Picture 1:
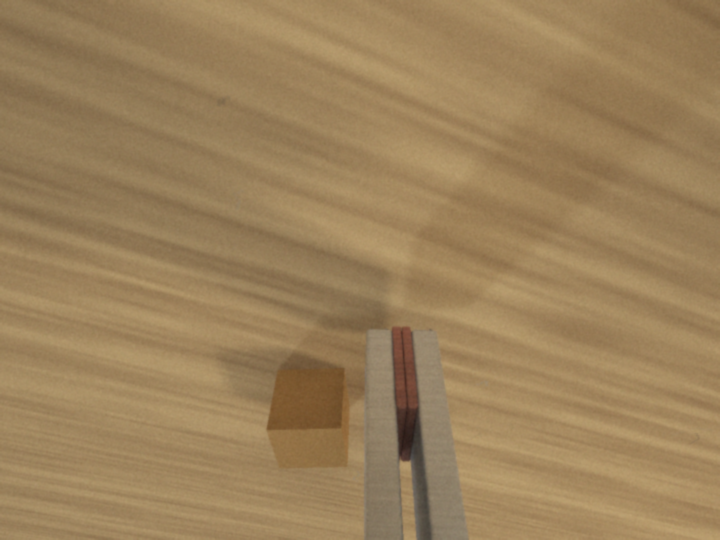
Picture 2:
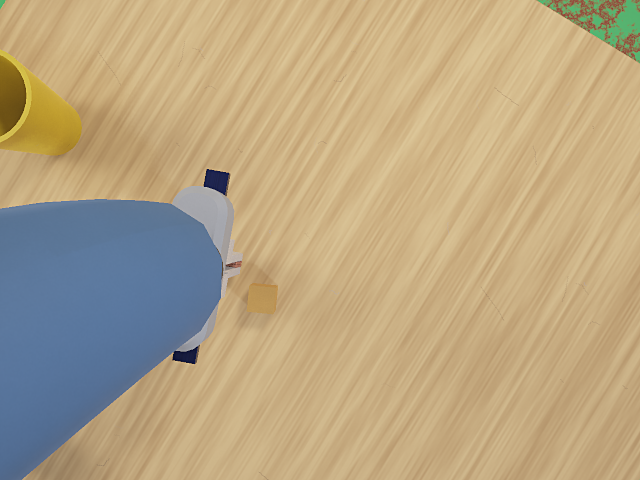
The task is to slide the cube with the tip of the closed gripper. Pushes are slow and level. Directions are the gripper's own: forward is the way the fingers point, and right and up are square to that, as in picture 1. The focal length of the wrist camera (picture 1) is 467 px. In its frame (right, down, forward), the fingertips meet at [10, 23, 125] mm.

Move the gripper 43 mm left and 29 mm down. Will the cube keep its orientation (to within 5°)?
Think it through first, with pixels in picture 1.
The push goes from [398, 355] to [254, 415].
In picture 1, it goes mostly left.
The center of mass is at [312, 417]. Projected to the push's height, it's at [311, 424].
The push's line passes above the center of mass.
Pushing left, above the center of mass, turns it counterclockwise.
Answer: No.
